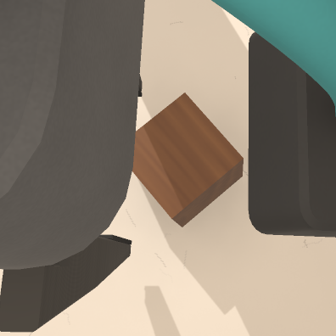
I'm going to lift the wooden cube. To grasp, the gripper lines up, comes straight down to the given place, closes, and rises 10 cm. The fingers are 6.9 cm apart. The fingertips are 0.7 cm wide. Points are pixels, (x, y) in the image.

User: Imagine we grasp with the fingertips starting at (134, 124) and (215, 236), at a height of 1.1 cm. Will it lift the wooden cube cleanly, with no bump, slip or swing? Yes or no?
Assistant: Yes
